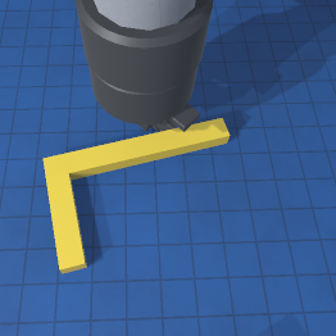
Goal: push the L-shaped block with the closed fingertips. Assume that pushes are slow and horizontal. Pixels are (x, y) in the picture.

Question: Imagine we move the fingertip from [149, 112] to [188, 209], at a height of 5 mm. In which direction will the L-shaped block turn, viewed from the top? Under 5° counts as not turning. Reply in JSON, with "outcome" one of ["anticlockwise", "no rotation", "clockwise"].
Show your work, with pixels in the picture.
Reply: In the picture, it goes mostly down.
The center of mass is at [117, 171].
The push's line passes right of the center of mass.
Pushing down, right of the center of mass, turns it clockwise.
Answer: {"outcome": "clockwise"}
